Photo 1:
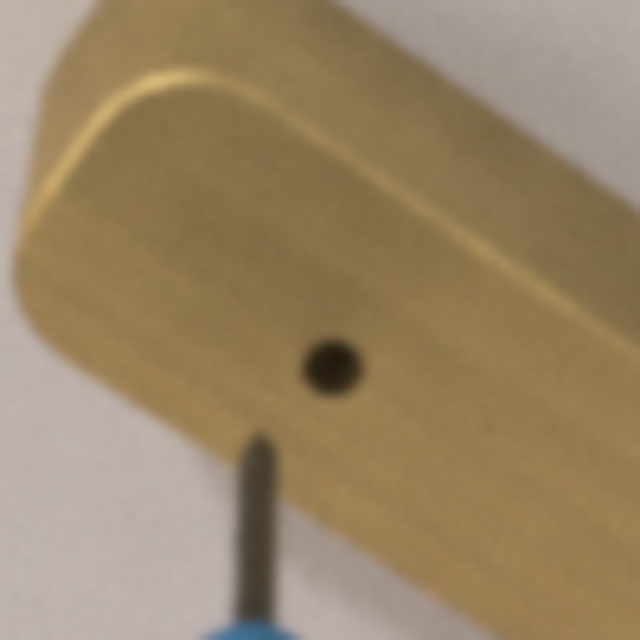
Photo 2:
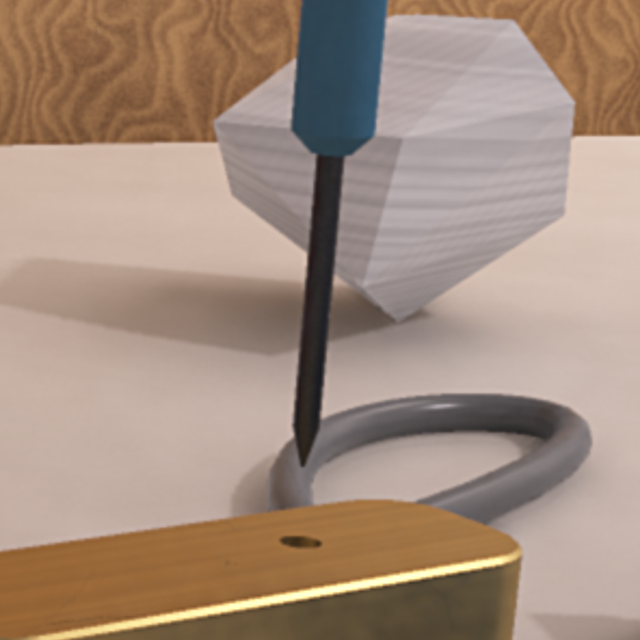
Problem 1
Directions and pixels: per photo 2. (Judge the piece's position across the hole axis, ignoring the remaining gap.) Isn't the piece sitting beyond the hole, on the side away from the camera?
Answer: Yes
